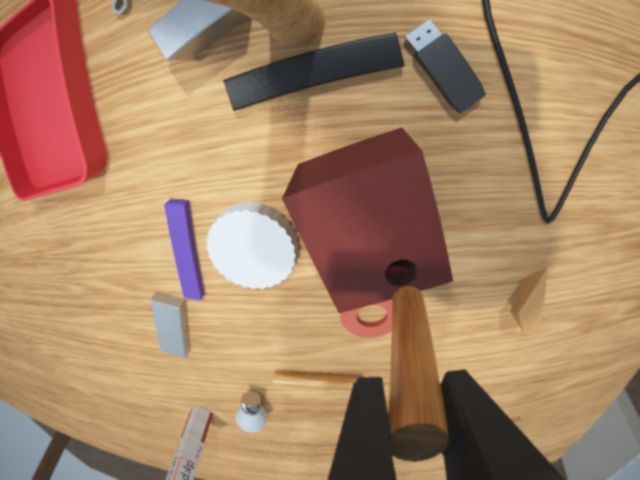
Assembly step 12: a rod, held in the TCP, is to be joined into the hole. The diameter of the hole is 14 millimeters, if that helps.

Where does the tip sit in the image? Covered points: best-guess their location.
(408, 301)

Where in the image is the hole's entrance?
(401, 273)

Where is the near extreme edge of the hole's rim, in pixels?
(398, 260)

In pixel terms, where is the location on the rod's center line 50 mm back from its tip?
(414, 386)

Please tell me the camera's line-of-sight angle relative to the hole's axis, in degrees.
37 deg

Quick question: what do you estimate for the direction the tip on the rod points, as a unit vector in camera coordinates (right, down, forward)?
[0.20, -0.24, 0.95]

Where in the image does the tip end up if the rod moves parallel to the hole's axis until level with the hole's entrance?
(401, 272)

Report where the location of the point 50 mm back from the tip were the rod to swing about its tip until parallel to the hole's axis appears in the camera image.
(429, 420)

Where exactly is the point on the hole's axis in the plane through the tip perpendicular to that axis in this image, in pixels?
(407, 302)

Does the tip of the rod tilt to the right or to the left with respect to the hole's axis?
right

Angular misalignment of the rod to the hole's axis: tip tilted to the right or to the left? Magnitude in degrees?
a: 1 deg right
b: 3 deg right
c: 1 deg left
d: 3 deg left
b

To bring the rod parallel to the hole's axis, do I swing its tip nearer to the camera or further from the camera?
nearer

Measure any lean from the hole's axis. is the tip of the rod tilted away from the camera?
yes
